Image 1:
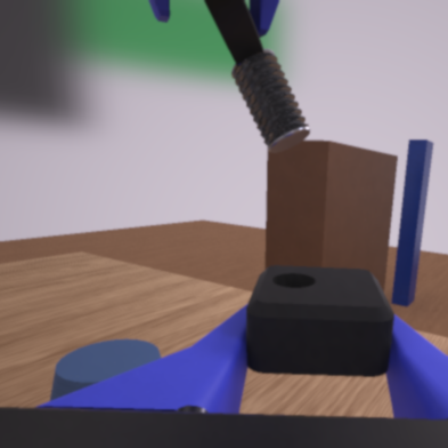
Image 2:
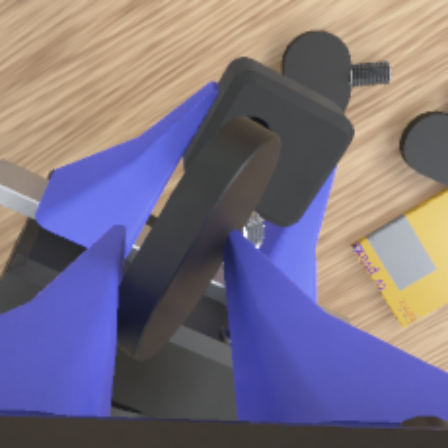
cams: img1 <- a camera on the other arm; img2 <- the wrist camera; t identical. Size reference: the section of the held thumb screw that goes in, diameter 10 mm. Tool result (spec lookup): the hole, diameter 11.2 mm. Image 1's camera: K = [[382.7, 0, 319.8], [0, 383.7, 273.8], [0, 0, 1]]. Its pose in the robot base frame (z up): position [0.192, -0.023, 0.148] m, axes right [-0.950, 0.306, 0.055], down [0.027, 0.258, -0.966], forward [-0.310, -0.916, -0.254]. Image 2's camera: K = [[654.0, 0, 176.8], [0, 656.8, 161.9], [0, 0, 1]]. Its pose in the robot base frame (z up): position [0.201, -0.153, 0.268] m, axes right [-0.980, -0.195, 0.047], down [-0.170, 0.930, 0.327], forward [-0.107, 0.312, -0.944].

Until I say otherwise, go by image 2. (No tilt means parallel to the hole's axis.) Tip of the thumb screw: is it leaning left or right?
Right.

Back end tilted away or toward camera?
toward

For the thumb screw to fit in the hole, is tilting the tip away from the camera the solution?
No

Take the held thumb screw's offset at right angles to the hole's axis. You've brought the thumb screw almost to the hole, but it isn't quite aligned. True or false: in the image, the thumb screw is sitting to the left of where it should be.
True

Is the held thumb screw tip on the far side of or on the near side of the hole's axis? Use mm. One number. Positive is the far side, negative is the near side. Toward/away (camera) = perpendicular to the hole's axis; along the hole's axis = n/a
5.2
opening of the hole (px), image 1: (294, 280)
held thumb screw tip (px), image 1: (290, 142)
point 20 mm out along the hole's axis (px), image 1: (296, 200)
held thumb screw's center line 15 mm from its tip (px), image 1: (257, 72)
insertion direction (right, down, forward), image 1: [-0.05, 0.95, 0.31]
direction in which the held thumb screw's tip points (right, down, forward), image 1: [0.43, 0.90, 0.09]
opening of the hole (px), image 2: (249, 138)
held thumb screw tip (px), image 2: (240, 230)
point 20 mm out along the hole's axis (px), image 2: (260, 171)
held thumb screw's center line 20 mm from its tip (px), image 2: (213, 236)
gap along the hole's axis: 32.9 mm
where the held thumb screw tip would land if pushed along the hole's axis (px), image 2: (226, 166)
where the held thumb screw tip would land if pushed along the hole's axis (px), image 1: (286, 292)

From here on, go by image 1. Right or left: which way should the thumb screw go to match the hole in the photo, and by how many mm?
Right, 1.8 mm

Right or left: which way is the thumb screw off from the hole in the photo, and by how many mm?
Left, 1.8 mm

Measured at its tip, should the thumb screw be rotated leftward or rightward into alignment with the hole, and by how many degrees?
Leftward, 28°

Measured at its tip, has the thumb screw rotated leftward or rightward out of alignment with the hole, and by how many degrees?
Rightward, 28°

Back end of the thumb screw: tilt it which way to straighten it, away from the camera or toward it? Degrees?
Toward the camera, 15°

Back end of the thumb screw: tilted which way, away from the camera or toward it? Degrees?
Away from the camera, 15°
